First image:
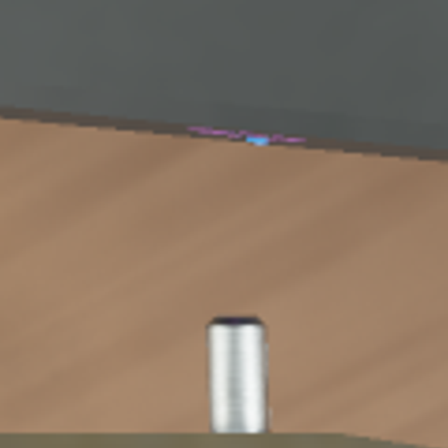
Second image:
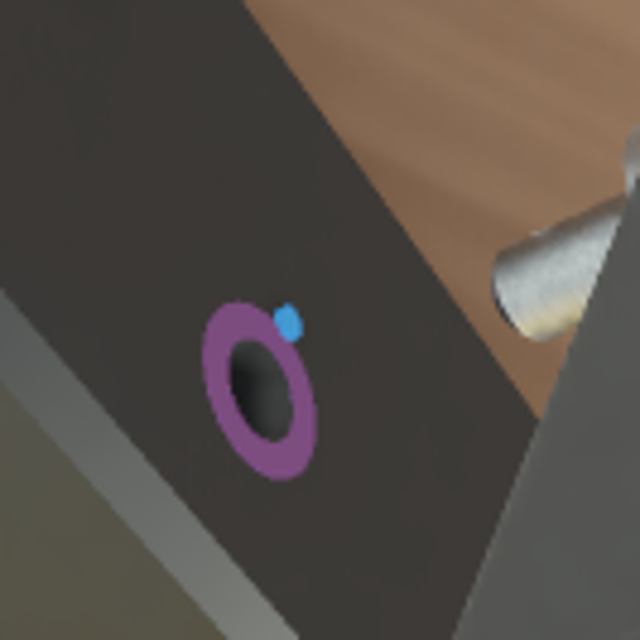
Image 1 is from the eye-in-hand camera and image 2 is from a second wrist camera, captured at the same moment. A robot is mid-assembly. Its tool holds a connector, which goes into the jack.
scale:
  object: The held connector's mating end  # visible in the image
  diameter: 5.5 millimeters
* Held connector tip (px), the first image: [236, 316]
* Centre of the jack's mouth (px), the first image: [247, 134]
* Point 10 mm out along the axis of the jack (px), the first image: [240, 250]
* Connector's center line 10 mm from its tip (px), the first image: [239, 427]
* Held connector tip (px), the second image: [511, 300]
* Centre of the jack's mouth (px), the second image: [260, 390]
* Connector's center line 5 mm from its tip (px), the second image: [589, 265]
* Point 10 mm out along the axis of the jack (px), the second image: [417, 334]
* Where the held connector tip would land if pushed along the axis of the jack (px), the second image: [260, 390]
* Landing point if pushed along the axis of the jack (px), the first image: [247, 134]
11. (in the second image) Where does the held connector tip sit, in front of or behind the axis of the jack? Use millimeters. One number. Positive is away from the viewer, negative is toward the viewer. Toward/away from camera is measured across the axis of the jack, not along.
0.0
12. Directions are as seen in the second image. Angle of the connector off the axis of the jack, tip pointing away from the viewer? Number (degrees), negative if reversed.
+3
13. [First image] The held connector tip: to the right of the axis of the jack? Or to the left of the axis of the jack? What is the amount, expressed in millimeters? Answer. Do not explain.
0.0 mm
